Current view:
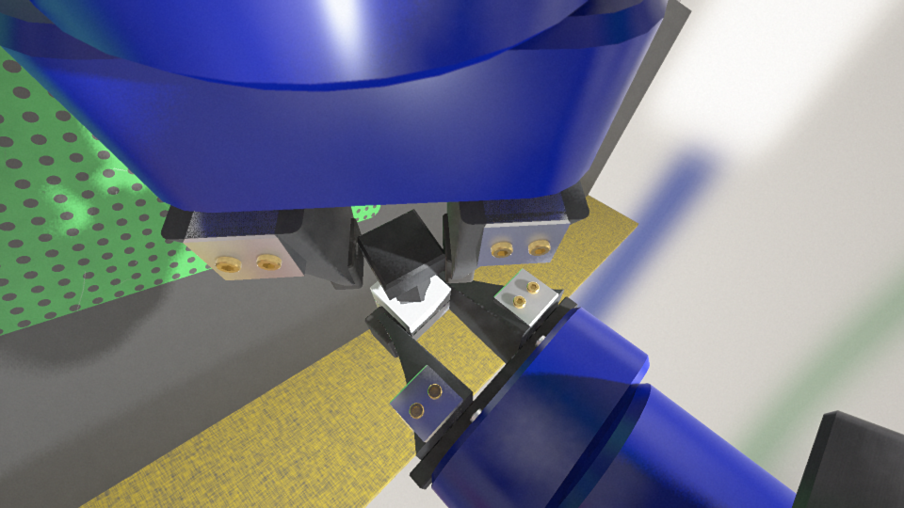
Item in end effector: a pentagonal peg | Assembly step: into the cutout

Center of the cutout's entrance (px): (410, 288)
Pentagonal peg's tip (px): (411, 286)
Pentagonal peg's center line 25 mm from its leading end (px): (402, 253)
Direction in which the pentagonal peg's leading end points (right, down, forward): [0.02, 0.50, 0.87]
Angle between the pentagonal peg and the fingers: 3°

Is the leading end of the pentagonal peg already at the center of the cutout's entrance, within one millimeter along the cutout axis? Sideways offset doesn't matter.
No
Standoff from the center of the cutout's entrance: 7.1 mm
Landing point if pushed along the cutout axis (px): (412, 294)
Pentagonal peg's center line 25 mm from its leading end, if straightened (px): (406, 253)

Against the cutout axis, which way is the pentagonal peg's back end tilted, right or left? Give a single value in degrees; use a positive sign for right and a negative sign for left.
-3

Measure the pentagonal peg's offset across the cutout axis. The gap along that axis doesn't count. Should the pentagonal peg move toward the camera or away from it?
away

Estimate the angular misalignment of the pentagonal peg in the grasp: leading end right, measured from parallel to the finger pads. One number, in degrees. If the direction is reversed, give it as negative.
3

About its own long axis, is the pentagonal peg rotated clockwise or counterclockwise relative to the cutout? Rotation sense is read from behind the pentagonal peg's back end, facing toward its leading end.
Clockwise

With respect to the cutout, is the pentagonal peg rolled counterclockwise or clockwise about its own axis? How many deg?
Clockwise, 14°
